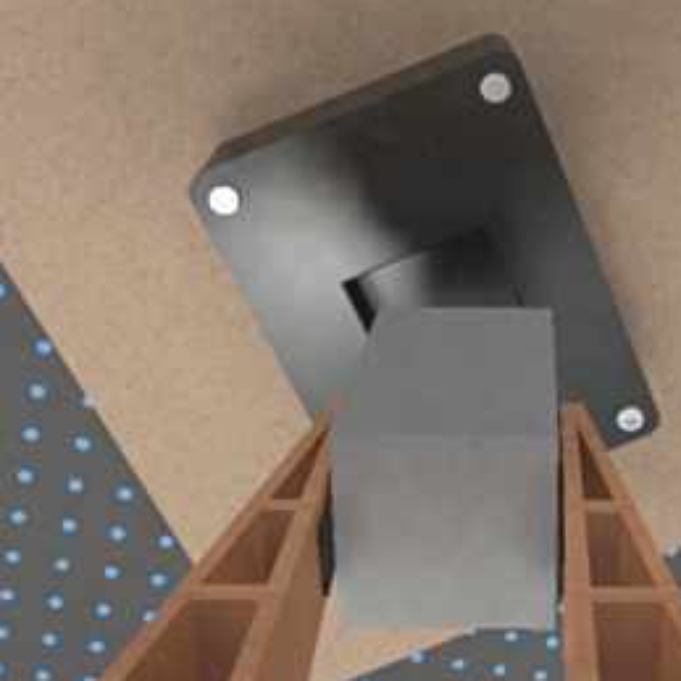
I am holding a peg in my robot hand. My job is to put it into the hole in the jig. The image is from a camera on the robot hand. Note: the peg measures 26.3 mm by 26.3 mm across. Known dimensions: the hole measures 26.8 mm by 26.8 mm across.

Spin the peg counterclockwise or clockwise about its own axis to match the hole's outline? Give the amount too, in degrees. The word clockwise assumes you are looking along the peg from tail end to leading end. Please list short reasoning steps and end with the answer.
Across its leading end, its midline runs from (383, 385) to (550, 386)
Matched to the hole, that would run from (390, 414) to (544, 357)
So it's rolled about 22° clockwise
=> 22° counterclockwise

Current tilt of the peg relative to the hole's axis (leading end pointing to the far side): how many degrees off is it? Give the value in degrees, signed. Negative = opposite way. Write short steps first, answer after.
If it were straight, the peg would be seen about 27° from end-on
It's seen about 25° from end-on
Its tail end leans 27 - 25 = 2° to the near side, so its leading end points to the far side
=> 2

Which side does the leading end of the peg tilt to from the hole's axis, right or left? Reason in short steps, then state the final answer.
Leading end at (466, 386)
30 mm back along its center line: (452, 483)
If it were straight, that would be at (477, 491)
The difference has a component of 23.9 px left
At about 7.75 px/mm, that's 23.9 / 7.75 = 3.1 mm
Its tail end leans asin(3.1 / 30) = 6° that way, so its leading end points right
=> Right
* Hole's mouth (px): (444, 319)
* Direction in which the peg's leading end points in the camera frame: [-0.01, -0.30, 0.95]
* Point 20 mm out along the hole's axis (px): (448, 367)
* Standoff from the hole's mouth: 26.4 mm
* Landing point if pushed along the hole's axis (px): (460, 319)
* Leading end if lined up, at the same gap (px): (449, 385)
